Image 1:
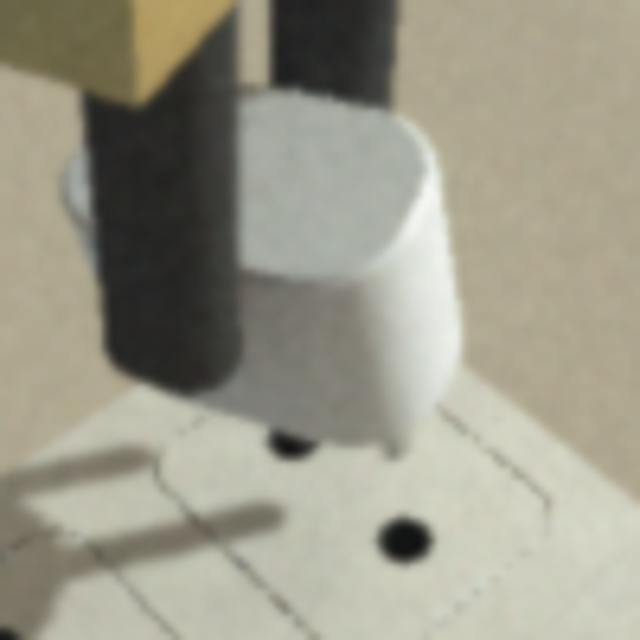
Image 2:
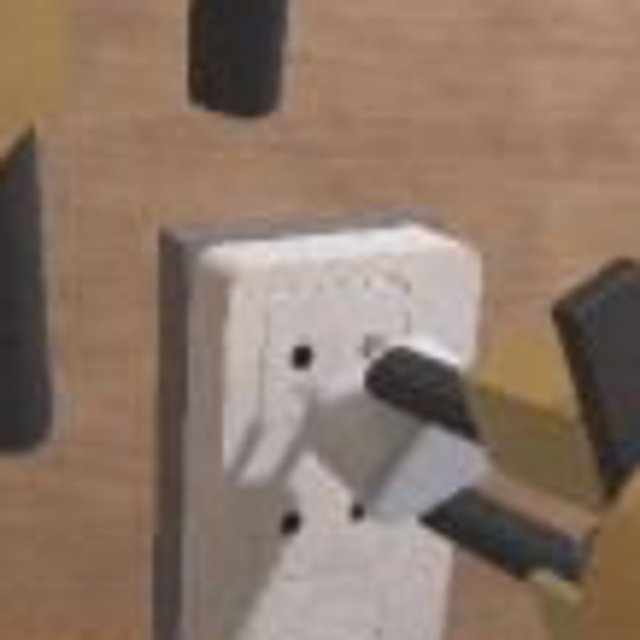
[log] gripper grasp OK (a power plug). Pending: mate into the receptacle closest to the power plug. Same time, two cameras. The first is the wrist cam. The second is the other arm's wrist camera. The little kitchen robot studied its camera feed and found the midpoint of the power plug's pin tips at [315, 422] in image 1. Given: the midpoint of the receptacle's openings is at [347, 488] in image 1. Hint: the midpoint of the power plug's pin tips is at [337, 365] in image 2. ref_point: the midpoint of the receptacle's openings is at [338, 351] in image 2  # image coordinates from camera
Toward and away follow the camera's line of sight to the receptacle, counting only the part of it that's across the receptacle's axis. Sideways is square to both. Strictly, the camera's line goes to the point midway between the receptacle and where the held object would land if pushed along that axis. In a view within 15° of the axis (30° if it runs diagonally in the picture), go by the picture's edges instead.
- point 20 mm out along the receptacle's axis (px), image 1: [340, 375]
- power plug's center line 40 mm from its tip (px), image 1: [246, 185]
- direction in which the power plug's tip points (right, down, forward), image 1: [0.19, 0.59, 0.78]
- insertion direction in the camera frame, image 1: [0.08, 0.67, 0.74]
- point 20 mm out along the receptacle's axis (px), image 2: [385, 380]
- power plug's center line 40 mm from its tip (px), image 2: [436, 455]
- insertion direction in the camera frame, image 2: [-0.38, -0.28, 0.88]
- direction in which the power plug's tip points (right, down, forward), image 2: [-0.37, -0.41, 0.83]
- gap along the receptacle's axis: 7.6 mm
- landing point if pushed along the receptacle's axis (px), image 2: [320, 354]
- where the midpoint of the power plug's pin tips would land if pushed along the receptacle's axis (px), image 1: [319, 463]
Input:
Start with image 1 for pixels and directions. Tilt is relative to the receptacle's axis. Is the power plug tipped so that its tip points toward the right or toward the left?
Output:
Its tip points toward the right.
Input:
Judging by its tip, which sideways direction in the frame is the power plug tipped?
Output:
Right
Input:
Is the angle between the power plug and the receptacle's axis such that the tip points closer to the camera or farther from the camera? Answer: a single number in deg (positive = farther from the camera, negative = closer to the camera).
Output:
5
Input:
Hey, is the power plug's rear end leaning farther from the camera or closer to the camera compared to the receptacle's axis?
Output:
closer
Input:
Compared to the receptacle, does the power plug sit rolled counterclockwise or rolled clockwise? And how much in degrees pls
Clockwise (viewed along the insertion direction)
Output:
counterclockwise, 24°
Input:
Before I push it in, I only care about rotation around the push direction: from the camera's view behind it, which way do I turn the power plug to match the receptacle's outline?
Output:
Clockwise
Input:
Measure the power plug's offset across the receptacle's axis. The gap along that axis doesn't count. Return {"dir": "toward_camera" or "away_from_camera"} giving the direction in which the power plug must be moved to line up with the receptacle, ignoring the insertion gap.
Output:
{"dir": "toward_camera"}
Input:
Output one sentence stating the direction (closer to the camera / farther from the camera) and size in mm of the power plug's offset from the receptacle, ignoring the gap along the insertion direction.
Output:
The power plug is 3.8 mm farther from the camera.
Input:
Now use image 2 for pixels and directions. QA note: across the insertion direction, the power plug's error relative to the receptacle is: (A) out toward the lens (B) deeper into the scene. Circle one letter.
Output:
A
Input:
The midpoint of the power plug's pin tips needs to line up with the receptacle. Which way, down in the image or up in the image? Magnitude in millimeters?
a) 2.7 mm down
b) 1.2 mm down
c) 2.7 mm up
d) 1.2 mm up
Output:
c
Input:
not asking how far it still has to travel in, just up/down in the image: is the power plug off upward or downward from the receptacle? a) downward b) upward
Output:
a
